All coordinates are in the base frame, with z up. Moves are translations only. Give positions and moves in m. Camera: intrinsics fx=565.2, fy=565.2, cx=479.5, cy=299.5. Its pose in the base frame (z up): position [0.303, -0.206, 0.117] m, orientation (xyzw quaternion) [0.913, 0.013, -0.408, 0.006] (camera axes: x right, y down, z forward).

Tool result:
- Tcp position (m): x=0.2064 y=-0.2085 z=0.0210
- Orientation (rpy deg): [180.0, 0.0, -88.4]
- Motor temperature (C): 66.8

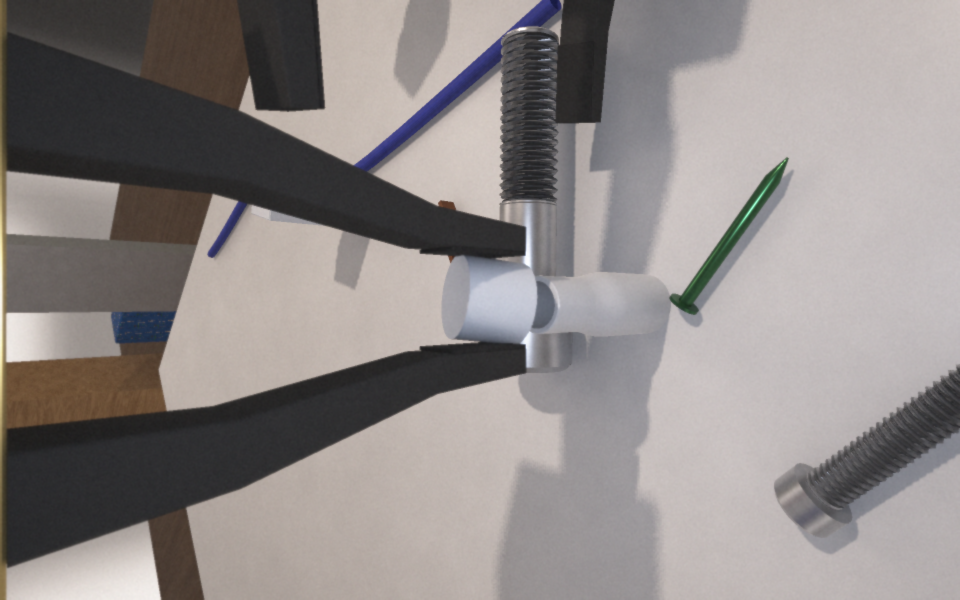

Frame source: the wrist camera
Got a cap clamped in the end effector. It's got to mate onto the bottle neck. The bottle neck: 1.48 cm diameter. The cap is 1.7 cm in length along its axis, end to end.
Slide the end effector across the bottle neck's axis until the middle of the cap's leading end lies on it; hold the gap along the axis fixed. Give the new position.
x=0.2063 y=-0.2087 z=0.0210
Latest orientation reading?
[180.0, 0.0, -88.4]
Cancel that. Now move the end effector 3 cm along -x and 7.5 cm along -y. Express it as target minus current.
x=-0.0300 y=-0.0750 z=0.0000
